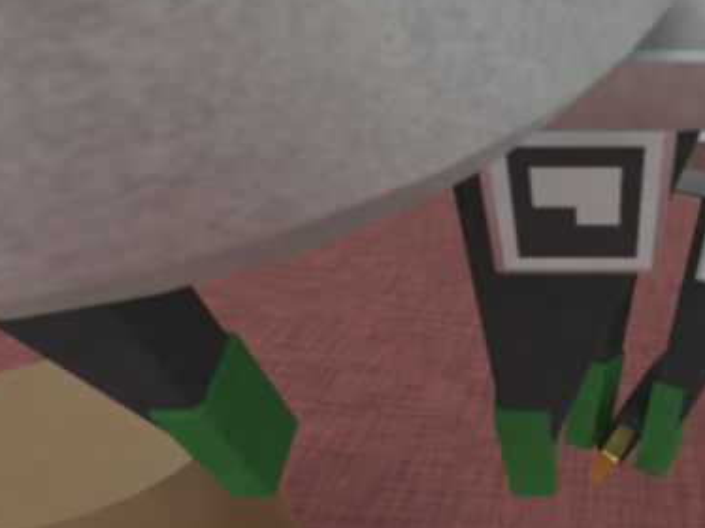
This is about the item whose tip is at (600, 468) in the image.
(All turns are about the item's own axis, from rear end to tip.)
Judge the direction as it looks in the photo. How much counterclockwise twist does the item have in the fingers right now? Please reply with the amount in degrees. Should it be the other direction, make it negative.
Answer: -21
